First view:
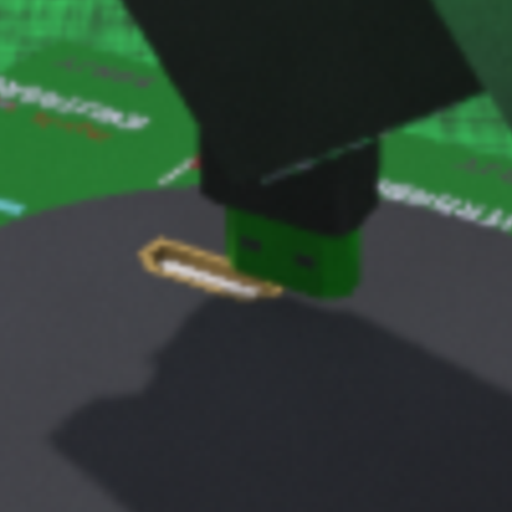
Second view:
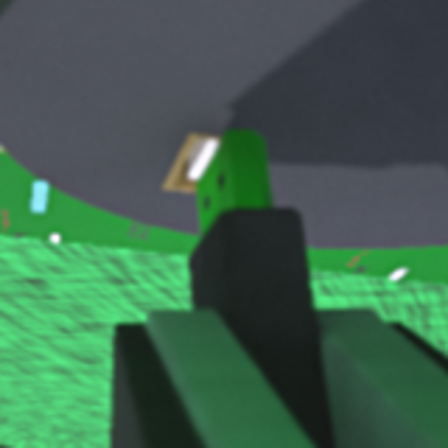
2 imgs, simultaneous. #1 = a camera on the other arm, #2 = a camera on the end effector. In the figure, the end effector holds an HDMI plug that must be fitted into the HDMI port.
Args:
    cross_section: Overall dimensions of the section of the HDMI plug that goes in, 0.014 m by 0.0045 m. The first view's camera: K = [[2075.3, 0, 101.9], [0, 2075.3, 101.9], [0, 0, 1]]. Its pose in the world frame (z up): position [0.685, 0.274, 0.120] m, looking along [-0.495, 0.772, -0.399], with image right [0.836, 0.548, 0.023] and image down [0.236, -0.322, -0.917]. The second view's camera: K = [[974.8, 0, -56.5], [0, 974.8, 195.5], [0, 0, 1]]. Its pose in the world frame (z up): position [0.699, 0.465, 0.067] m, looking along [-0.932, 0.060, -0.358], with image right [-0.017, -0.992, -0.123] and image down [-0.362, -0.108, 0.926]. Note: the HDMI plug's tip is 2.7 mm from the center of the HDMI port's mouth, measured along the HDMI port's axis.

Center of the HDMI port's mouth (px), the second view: (204, 166)
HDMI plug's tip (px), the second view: (230, 155)
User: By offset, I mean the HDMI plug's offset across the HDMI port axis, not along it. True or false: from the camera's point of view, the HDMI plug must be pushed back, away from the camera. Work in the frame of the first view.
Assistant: True
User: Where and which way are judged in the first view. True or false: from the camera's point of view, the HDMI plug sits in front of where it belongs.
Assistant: True
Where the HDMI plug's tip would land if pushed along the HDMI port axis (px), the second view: (230, 132)
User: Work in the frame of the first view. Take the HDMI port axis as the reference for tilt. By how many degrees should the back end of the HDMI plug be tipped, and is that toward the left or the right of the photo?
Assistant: 3.3°, toward the right.
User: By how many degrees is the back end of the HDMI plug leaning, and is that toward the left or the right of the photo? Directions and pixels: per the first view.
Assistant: 3.3°, toward the left.
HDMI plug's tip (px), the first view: (288, 276)
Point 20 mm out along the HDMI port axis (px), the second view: (199, 330)
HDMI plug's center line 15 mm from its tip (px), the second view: (246, 289)
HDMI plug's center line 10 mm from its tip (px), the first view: (288, 193)
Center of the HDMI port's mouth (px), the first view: (209, 271)
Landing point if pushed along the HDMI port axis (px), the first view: (287, 300)
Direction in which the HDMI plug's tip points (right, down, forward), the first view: [0.04, 0.87, 0.49]
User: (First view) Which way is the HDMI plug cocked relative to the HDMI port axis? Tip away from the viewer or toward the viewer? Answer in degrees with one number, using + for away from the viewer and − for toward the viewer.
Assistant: 6.5
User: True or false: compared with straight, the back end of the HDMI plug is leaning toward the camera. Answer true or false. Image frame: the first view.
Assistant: true
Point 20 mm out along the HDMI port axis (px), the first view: (218, 95)
